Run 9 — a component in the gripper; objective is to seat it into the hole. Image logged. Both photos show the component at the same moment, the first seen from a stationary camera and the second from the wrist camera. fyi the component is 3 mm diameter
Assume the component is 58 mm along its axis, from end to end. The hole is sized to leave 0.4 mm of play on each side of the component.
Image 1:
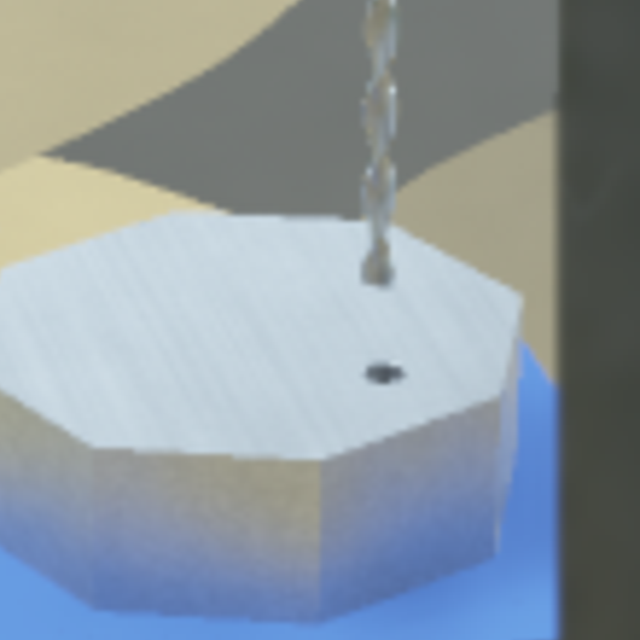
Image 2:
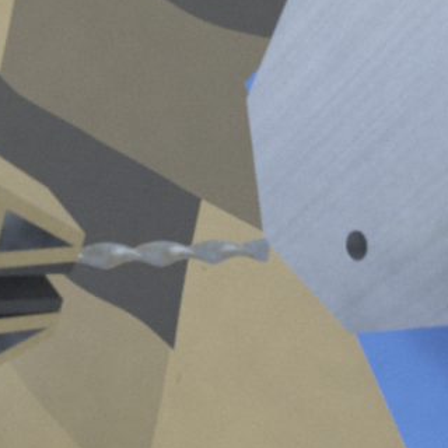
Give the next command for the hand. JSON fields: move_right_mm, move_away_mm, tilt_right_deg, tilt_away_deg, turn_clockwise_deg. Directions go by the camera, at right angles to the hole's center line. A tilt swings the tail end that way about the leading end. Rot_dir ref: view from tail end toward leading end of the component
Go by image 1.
{"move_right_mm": 0.8, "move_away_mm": 4.0, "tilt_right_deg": 0, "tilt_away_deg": 0, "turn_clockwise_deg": 0}
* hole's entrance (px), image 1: (383, 372)
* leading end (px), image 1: (377, 283)
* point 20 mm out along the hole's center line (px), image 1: (388, 163)
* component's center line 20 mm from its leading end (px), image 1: (380, 67)
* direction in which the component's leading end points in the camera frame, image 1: [0.04, 0.81, 0.59]
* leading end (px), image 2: (265, 250)
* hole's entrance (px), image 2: (355, 245)
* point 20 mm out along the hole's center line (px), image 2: (224, 250)
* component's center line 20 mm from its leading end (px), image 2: (127, 255)
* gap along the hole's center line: 10.6 mm
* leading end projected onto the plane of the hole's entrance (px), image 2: (332, 247)
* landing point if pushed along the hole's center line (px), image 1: (374, 393)
